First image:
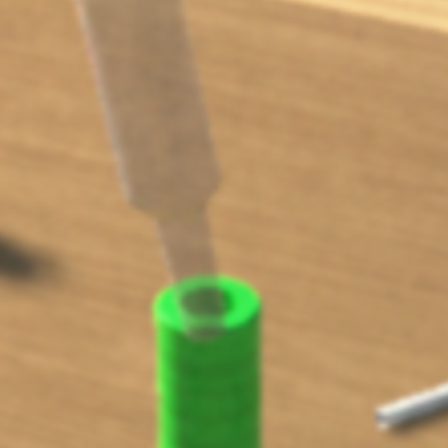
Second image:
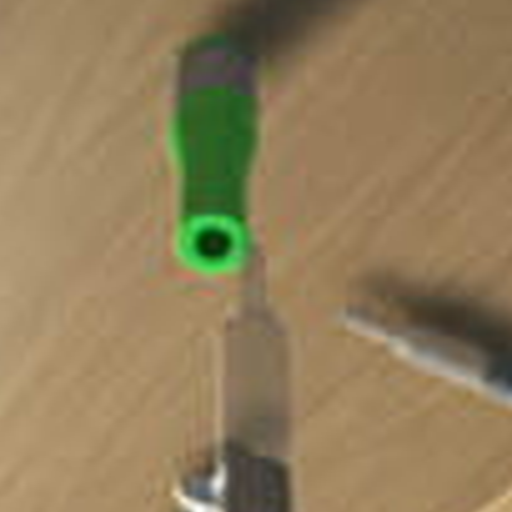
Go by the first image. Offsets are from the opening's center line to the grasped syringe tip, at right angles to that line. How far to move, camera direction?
6 mm away from the camera.

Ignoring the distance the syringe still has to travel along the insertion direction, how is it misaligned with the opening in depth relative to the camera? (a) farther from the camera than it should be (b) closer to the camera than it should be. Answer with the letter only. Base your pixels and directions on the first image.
b

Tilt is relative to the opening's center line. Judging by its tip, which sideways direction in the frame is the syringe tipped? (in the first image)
Right

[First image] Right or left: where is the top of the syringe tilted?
left

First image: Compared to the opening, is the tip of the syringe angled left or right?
Right.
